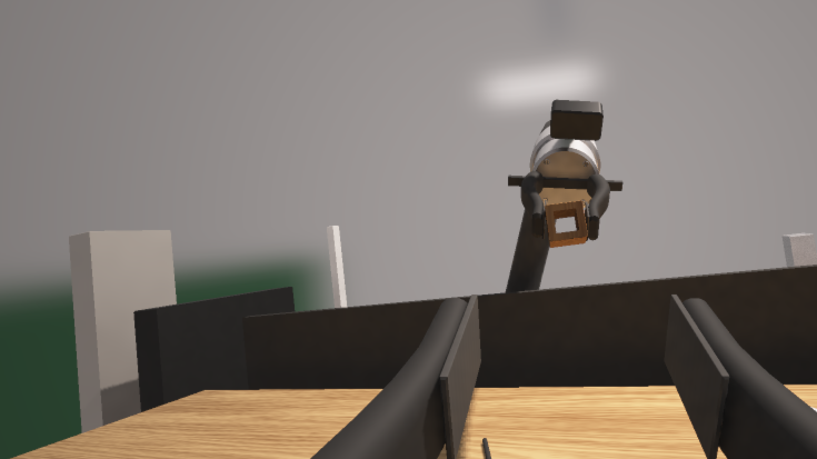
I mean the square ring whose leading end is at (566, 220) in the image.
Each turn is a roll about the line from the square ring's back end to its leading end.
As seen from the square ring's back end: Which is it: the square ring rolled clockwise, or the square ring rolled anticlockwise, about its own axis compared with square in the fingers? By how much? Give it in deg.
clockwise, 11 degrees
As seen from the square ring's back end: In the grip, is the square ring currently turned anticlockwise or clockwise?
clockwise
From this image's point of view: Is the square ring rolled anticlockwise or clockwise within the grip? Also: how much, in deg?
anticlockwise, 11 degrees
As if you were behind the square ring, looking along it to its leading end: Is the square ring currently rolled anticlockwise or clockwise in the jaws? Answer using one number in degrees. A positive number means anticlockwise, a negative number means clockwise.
-11
